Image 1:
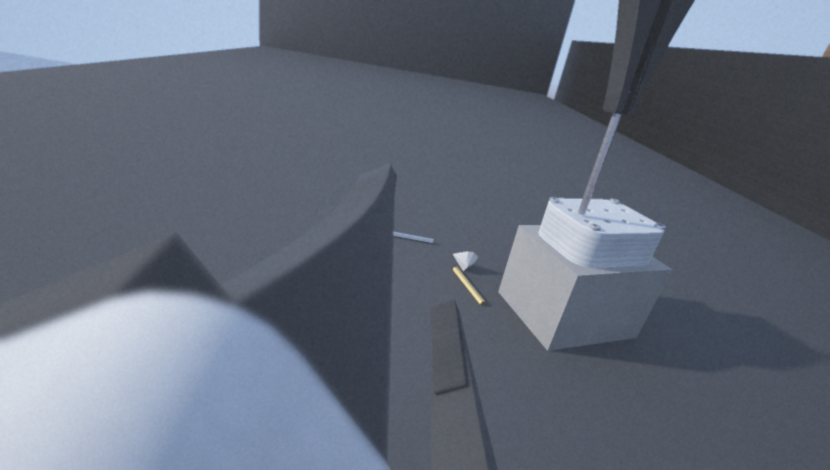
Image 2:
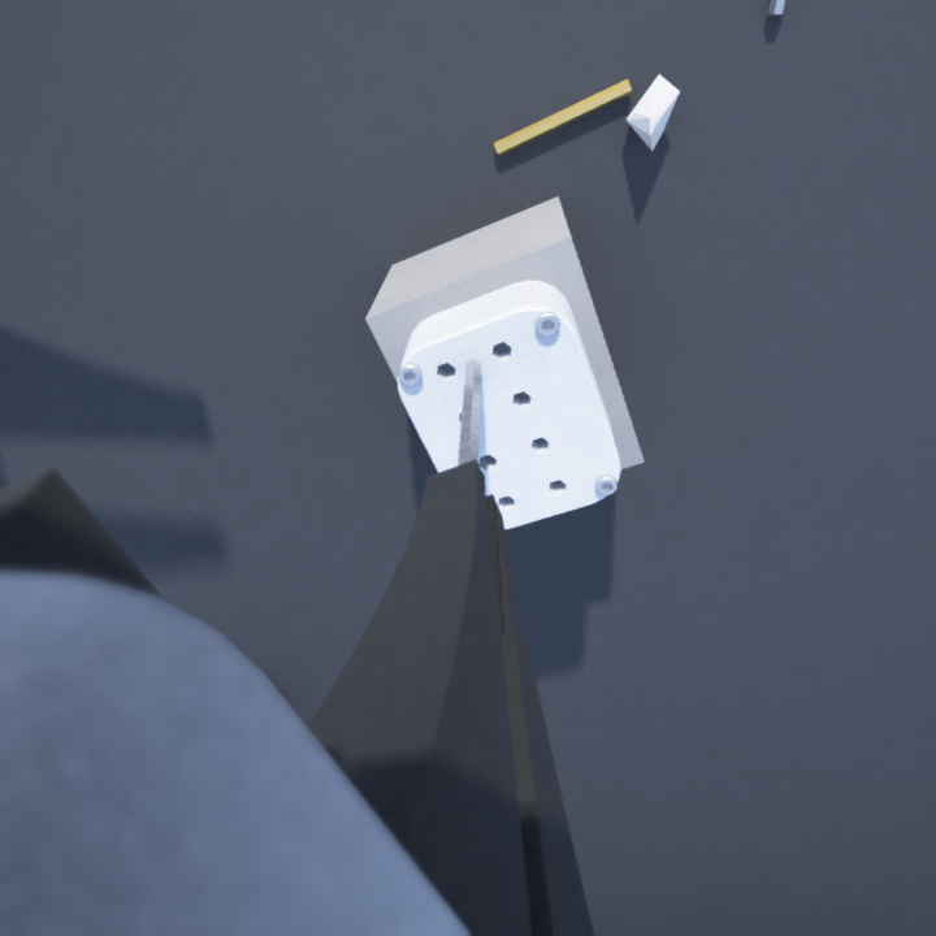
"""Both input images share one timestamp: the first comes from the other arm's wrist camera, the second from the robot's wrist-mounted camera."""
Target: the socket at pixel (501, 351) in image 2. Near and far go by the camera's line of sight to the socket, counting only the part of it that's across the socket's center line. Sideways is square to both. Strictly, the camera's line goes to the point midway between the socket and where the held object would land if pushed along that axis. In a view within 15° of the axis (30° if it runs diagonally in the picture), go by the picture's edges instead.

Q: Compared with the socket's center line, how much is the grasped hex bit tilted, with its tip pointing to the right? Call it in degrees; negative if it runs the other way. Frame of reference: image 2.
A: -1

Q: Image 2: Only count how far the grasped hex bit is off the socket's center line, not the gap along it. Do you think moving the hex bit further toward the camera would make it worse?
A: No

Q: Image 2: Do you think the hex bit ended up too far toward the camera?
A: No
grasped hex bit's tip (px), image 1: (581,213)
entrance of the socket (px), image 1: (571,210)

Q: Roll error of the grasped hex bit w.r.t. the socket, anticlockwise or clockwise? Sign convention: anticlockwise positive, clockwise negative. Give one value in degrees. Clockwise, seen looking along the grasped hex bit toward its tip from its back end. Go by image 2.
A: 0
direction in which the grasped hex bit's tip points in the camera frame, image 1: [-0.15, 0.89, 0.43]
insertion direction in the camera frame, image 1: [-0.16, 0.88, 0.45]
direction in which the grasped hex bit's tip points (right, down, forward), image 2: [0.03, -0.52, 0.85]
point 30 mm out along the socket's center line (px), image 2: (500,406)
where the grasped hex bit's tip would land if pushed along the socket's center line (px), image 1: (580,216)
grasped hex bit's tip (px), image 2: (473,366)
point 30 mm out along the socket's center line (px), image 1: (588,161)
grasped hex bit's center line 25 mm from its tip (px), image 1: (596,172)
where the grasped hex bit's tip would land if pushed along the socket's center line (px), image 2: (473,364)
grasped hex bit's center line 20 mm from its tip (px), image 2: (471,402)

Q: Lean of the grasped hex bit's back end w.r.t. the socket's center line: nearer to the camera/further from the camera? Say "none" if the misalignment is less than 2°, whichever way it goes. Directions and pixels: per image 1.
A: none

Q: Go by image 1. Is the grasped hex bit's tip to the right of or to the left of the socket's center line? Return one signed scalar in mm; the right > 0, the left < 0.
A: 6
